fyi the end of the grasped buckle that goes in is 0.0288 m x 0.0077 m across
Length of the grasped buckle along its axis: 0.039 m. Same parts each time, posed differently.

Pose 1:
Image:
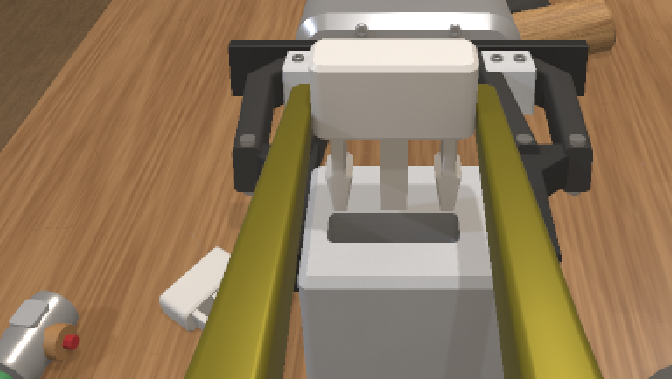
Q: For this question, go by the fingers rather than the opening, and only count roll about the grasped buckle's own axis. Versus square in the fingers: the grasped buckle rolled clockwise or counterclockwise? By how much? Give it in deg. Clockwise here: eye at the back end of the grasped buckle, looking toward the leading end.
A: 0°
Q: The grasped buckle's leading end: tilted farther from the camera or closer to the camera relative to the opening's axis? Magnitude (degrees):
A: 0°
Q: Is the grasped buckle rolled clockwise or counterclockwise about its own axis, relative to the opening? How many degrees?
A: 0°
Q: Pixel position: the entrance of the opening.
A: (393, 227)
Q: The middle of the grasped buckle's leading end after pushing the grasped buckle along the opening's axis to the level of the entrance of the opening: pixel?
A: (393, 227)

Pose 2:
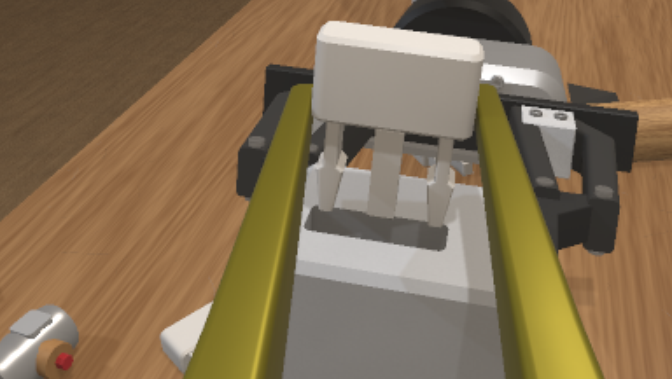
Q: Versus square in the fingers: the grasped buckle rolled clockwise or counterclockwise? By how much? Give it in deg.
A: 5° clockwise
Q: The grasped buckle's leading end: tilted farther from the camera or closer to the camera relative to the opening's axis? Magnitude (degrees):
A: 3° closer
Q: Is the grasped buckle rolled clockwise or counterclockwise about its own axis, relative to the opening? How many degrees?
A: 4° counterclockwise
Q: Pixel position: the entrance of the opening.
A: (376, 227)
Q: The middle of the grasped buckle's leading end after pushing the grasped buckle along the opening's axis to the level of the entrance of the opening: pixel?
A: (381, 216)

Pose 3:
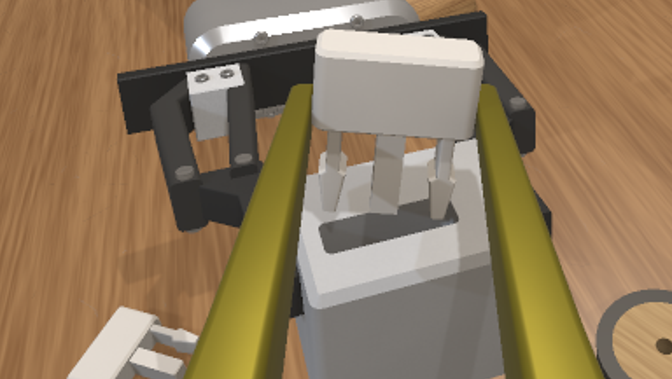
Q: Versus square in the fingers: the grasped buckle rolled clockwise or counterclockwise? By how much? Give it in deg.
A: 0°
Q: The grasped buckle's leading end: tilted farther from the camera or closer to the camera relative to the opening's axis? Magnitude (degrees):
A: 5° closer
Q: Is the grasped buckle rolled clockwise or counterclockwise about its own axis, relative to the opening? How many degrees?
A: 18° clockwise
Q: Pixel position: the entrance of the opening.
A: (389, 223)
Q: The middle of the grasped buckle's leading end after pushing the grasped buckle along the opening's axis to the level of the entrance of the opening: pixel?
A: (383, 211)

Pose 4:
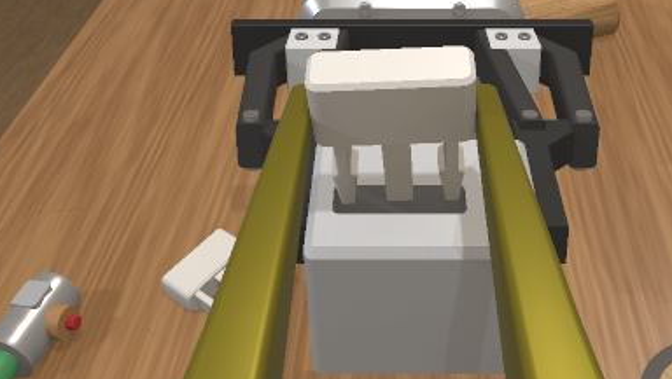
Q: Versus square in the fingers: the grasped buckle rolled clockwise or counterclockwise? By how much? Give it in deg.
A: 0°
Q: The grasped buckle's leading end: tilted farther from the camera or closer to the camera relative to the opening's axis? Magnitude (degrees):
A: 9° farther
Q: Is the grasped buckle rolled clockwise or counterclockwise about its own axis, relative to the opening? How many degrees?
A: 0°
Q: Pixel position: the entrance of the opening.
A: (399, 199)
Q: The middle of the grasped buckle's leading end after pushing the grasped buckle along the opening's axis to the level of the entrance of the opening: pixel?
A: (400, 191)
